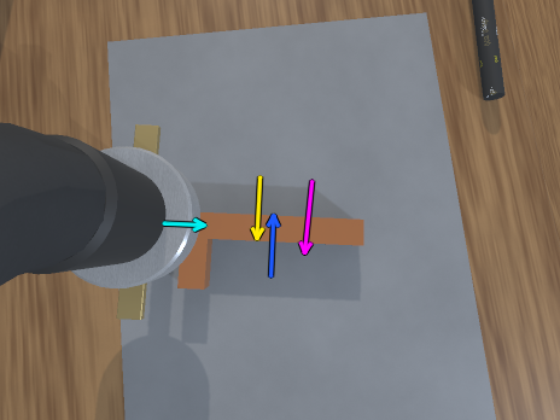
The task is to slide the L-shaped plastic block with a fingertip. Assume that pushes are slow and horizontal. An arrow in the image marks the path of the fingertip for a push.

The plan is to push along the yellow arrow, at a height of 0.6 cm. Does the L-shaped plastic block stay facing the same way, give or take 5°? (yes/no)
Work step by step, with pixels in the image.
The push goes from (260, 177) to (257, 238).
In the image, it goes mostly down.
The center of mass is at (256, 236).
The push's line passes through the center of mass.
Pushing down, through the center of mass, slides it with almost no turn.
Answer: yes
